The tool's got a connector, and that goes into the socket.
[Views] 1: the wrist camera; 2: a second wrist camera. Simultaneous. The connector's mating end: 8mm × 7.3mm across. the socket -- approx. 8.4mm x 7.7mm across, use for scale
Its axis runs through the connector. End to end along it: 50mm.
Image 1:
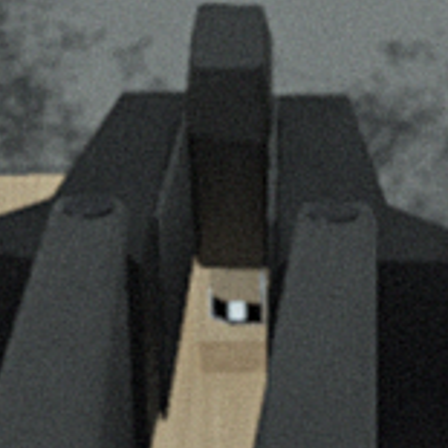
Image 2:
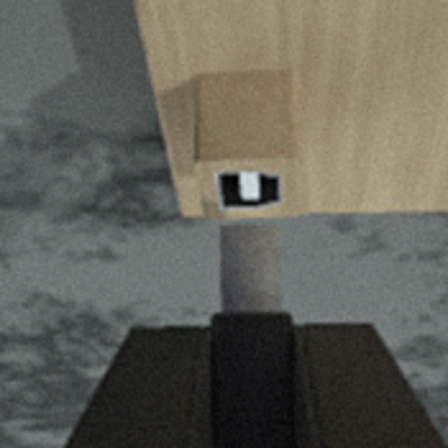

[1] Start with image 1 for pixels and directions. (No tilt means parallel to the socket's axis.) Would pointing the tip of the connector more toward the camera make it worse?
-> Yes
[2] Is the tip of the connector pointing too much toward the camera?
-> Yes
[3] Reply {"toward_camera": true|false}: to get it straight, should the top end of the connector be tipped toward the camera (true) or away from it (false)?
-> {"toward_camera": true}
